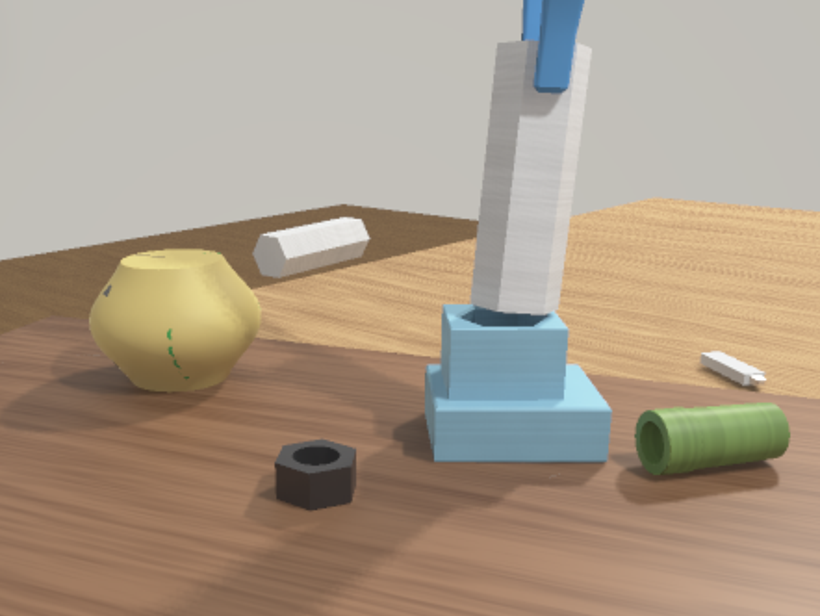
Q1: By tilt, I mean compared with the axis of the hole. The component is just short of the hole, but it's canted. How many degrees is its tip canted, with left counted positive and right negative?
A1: +4°
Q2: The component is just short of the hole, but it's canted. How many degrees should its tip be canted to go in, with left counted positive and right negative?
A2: -4°
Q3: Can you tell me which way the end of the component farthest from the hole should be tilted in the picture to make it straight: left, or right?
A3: Left
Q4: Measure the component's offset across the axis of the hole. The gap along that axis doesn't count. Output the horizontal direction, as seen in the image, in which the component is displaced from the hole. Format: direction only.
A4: right
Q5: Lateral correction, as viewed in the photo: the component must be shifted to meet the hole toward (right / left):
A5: Left
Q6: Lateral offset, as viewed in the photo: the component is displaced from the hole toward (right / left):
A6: Right
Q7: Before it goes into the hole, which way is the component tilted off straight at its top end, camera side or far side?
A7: Far side
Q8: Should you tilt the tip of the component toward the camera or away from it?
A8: away
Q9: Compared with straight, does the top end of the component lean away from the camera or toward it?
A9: away
